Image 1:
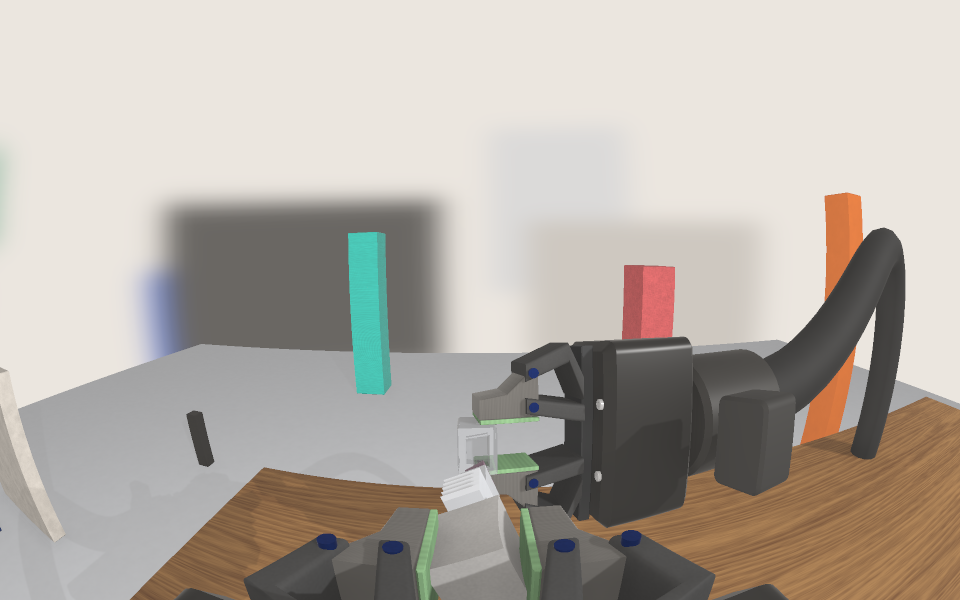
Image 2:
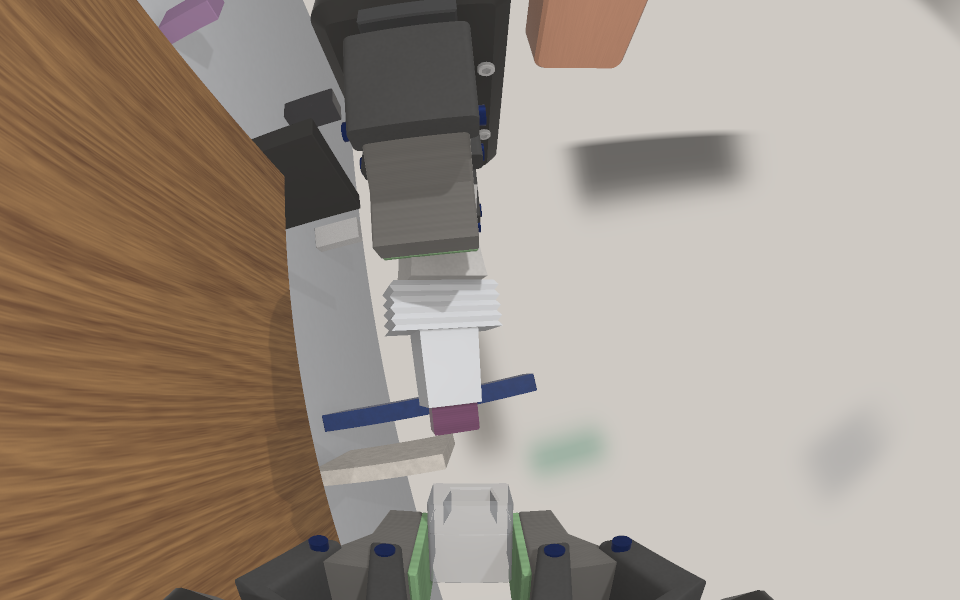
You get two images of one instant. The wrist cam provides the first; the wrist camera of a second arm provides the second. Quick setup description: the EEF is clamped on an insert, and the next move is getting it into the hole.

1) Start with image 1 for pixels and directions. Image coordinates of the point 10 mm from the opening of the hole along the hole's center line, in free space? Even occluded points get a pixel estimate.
(478, 459)
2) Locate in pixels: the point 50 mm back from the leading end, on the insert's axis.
(479, 555)
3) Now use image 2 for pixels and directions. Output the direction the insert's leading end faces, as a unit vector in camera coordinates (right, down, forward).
[0.10, 0.98, -0.19]
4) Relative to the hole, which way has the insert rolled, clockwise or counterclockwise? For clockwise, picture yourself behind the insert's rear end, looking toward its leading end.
counterclockwise
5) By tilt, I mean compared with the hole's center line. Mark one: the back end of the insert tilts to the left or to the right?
left
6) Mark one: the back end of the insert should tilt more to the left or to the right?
right
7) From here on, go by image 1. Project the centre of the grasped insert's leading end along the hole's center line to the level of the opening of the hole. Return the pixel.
(478, 461)
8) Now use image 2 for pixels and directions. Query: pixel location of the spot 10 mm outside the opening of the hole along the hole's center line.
(470, 458)
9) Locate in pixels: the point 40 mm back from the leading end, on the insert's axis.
(438, 278)
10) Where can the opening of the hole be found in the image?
(470, 493)
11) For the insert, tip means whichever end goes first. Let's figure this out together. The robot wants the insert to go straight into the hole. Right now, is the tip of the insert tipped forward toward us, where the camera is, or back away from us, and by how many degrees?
Forward toward us, 2 degrees.
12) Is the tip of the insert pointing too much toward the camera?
Yes
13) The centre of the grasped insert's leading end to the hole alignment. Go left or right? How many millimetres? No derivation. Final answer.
right, 4.4 mm
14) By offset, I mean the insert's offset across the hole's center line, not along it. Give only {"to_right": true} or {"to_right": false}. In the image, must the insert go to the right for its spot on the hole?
{"to_right": true}
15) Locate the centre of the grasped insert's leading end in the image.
(452, 430)
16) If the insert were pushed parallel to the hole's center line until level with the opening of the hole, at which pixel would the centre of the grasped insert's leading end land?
(453, 494)
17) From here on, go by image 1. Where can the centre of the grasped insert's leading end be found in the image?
(479, 476)
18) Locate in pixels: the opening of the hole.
(477, 452)
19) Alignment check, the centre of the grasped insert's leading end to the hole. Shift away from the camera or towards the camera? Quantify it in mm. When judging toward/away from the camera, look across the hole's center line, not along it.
towards, 4.4 mm
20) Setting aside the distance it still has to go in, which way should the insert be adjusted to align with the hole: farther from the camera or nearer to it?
Nearer
